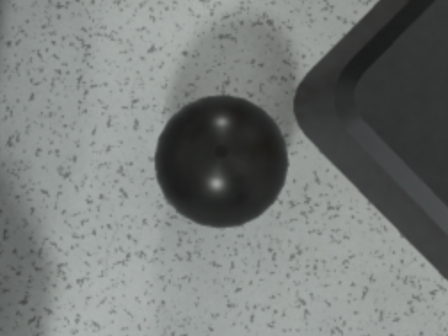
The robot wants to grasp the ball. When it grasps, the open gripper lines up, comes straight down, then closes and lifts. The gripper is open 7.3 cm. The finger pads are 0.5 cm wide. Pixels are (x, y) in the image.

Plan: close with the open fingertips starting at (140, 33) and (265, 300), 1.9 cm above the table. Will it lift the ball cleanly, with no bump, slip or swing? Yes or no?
Yes
